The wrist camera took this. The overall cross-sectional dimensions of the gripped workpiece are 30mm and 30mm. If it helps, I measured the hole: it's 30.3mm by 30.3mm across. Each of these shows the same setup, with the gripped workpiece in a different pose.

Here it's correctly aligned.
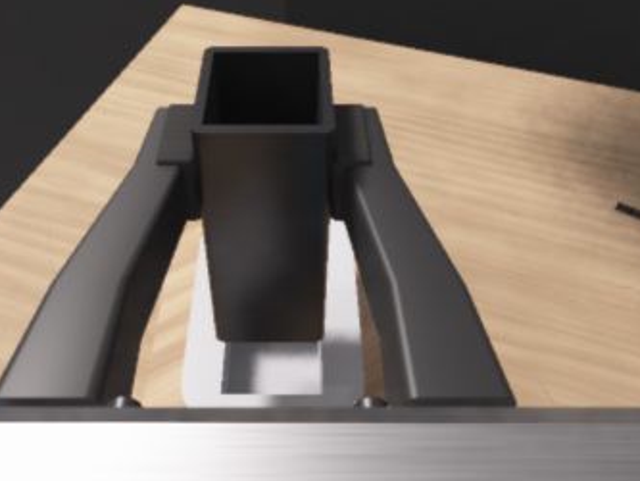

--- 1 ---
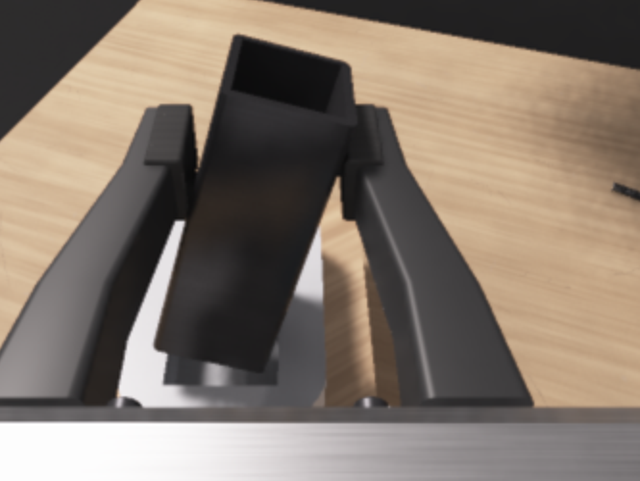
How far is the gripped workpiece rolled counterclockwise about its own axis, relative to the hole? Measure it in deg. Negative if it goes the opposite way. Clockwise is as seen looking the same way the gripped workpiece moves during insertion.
-3

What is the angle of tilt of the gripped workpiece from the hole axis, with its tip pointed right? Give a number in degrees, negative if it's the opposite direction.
-17

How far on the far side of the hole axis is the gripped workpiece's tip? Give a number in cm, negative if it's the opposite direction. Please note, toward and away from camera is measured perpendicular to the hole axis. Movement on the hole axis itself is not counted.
0.12

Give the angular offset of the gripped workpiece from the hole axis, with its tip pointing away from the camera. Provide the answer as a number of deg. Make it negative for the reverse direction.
-7

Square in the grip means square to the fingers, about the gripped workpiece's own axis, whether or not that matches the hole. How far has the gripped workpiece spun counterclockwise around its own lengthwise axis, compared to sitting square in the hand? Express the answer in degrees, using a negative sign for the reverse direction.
-2
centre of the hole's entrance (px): (224, 331)

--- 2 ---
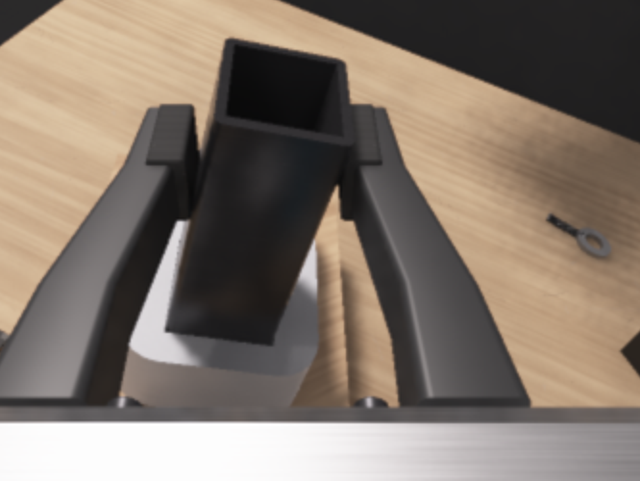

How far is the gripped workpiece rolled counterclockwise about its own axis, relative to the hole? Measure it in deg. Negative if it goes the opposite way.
0

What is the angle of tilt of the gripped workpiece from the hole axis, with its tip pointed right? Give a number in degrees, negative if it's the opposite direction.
0

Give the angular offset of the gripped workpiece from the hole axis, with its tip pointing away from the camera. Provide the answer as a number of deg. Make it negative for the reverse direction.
0

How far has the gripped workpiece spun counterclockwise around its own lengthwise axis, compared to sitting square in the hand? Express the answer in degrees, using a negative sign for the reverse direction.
0
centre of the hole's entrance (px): (224, 289)

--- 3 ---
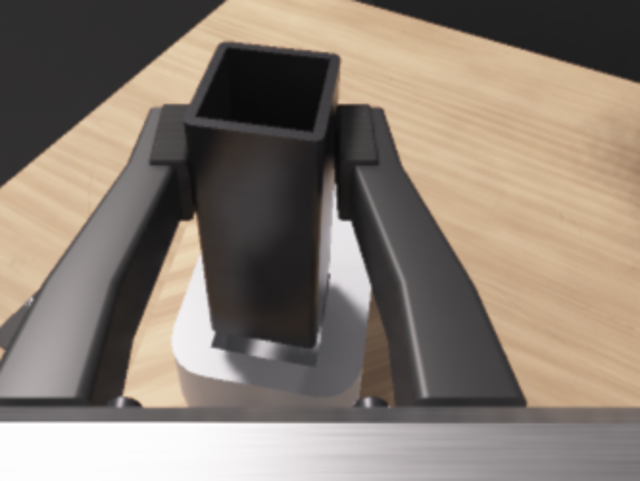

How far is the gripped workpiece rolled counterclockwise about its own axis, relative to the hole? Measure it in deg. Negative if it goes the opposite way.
0

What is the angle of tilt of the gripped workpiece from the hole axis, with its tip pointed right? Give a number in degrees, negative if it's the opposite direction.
0

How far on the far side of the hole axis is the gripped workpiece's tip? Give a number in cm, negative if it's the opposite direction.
0.01

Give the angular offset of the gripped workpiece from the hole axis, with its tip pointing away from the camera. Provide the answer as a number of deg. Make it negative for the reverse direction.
0

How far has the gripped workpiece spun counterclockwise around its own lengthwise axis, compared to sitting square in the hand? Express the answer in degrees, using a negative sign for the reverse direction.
-11
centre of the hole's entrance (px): (273, 308)

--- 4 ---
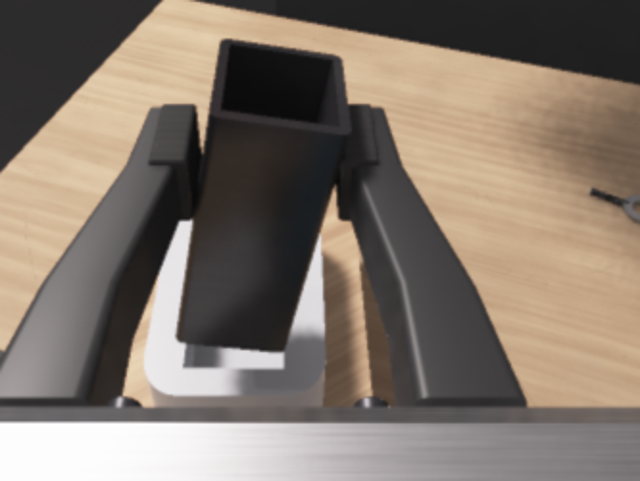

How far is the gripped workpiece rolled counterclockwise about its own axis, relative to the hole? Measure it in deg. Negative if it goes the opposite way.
0

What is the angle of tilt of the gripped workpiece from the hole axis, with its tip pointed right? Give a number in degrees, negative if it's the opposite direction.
-11

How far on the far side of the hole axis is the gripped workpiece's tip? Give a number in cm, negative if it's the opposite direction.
-0.86

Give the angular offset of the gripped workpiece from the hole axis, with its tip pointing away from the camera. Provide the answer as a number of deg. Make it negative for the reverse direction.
-2

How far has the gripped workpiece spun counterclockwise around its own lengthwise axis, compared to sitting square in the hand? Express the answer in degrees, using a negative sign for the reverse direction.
0
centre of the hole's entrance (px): (236, 321)

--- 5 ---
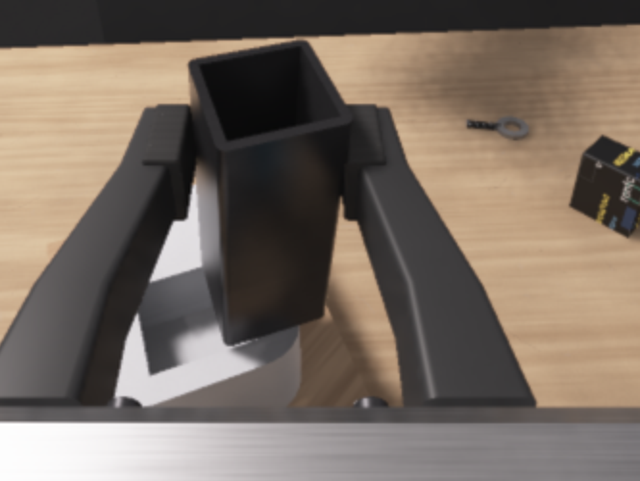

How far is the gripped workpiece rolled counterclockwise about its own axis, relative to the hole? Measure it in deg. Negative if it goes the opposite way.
-1

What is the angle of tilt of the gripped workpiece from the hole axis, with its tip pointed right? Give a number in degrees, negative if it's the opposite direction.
-3

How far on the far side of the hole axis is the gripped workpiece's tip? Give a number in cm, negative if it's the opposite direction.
0.20

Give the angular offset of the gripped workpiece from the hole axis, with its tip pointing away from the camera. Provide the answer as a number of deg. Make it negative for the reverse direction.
8

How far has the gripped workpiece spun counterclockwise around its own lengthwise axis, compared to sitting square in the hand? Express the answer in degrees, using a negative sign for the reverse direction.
19
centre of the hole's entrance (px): (192, 312)

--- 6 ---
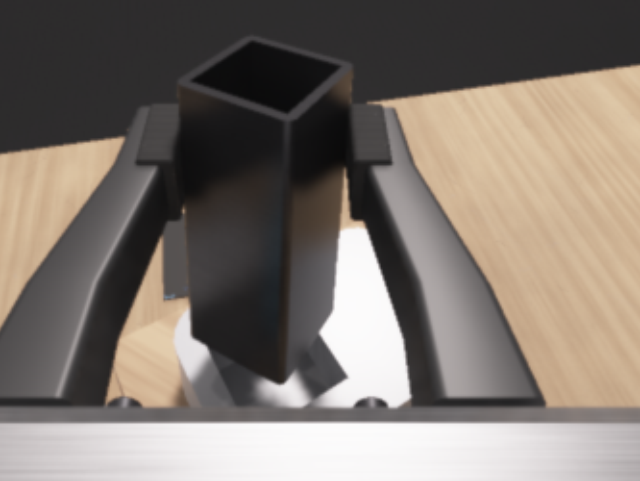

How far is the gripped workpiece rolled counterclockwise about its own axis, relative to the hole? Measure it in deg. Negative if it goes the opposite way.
29

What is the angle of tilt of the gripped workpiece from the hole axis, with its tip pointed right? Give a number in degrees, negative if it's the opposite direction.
-2

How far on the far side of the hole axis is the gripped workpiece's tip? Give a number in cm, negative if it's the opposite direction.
0.43

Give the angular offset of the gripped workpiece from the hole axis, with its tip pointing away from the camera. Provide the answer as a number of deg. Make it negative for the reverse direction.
-10

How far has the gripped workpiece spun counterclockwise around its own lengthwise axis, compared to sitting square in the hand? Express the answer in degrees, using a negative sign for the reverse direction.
-30
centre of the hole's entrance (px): (274, 358)
